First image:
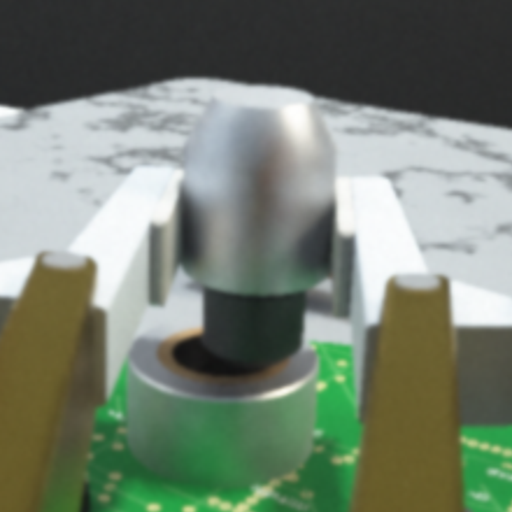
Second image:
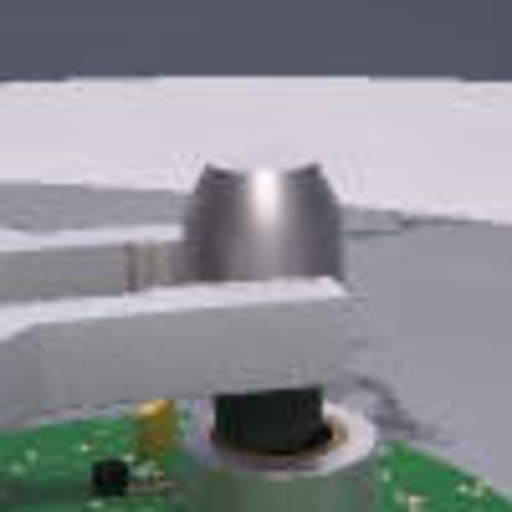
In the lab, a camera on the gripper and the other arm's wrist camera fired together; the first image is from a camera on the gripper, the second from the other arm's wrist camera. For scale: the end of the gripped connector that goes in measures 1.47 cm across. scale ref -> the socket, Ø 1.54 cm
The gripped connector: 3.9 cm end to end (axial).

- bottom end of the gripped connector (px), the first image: [252, 353]
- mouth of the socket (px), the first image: [223, 353]
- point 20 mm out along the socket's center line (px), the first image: [228, 229]
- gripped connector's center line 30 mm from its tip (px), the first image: [260, 158]
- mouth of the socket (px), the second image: [279, 433]
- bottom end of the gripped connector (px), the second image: [268, 436]
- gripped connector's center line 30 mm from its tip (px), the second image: [263, 225]
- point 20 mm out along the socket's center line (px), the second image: [276, 298]
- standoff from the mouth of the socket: 1.6 mm
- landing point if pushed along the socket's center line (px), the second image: [268, 446]
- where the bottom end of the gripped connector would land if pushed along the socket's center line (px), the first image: [251, 362]
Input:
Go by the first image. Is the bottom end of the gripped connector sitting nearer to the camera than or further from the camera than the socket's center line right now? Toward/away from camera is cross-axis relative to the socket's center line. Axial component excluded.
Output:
nearer
